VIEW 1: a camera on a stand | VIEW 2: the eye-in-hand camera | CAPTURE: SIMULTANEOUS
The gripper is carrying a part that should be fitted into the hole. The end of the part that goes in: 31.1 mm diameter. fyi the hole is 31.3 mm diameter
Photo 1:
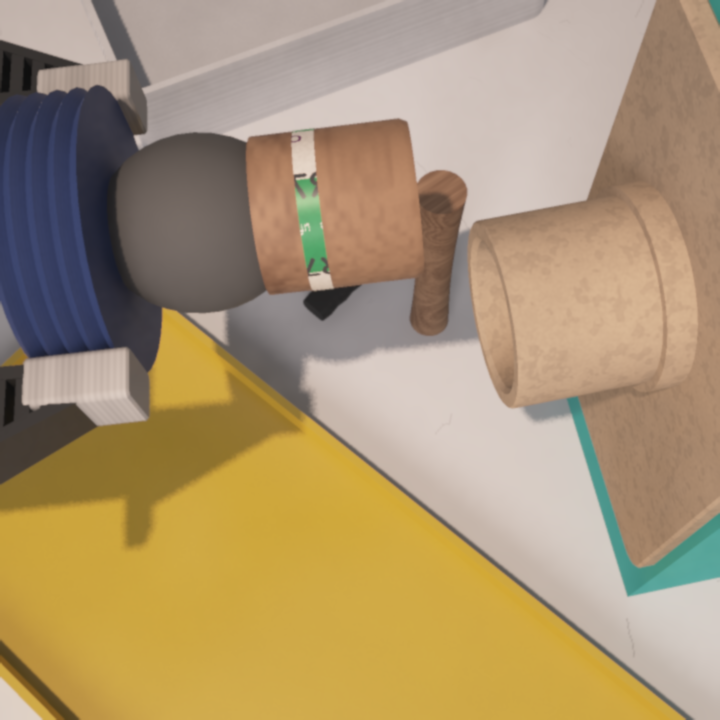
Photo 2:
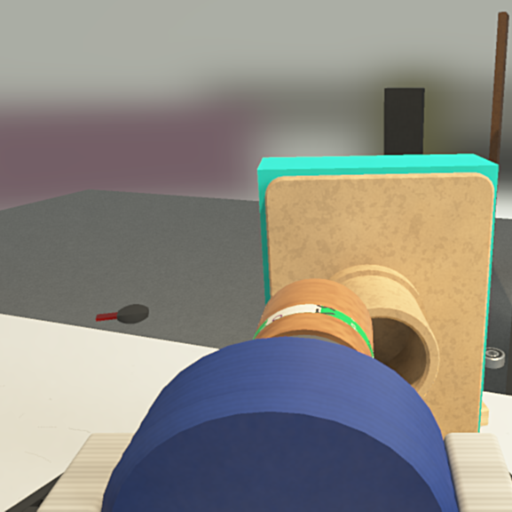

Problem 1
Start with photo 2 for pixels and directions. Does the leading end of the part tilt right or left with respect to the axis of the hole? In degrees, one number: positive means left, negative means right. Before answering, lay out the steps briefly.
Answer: Leading end at (316, 327)
50 mm back along its center line: (297, 446)
If it were straight, that would be at (323, 434)
The difference has a component of 28.4 px left
At about 5.13 px/mm, that's 28.4 / 5.13 = 5.5 mm
Its rear end leans asin(5.5 / 50) = 6° that way, so its leading end points right
So: -6

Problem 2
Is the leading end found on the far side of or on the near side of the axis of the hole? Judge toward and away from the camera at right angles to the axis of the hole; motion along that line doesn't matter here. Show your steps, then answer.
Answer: Photo 2: leading end at (316, 327), hole at (378, 364)
Photo 1: leading end at (415, 198), hole at (491, 315)
Let g be the gap along the axis, d the offset away from photo 2's camera, and s the offset to the right in photo 2
s ≈ -15.9 mm
In photo 2 it looks -14.3 mm out along the axis: 0.49 g + 0.87 d + 0.08 s = -14.3
In photo 1 it looks 10.3 mm out along the axis: 0.98 g + 0.17 d - 0.11 s = 10.3
Solving: g = 12.5 mm, d = -22.0 mm
So: near side

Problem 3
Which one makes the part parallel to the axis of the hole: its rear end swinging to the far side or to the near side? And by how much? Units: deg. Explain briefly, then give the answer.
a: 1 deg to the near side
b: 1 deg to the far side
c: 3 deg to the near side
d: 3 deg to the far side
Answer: If it were straight, the part would be seen about 25° from end-on
It's seen about 28° from end-on
Its rear end leans 28 - 25 = 3° to the far side, so its leading end points to the near side
So: c
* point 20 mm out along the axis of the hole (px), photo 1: (396, 333)
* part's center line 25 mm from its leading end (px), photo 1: (288, 213)
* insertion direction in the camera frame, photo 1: [0.98, -0.19, 0.06]
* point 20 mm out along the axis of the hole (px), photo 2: (387, 399)
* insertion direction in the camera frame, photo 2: [-0.10, -0.30, 0.95]
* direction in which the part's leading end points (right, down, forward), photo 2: [0.00, -0.35, 0.94]
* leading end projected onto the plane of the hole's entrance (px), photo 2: (315, 310)
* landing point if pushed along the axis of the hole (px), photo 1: (476, 186)

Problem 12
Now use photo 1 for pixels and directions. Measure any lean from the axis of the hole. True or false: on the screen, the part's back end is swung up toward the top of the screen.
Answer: True

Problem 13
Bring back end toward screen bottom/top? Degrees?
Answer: Toward screen bottom, 4°
